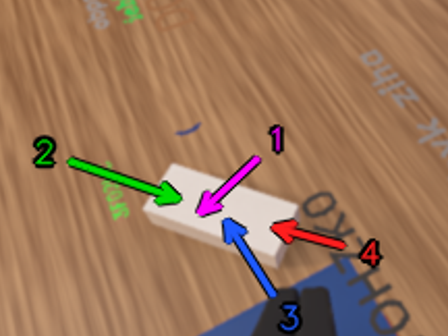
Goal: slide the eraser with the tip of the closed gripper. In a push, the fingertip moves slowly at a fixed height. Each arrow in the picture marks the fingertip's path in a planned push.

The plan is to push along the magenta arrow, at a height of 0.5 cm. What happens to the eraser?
It slides, and turns counterclockwise by about 20° (seen from above).
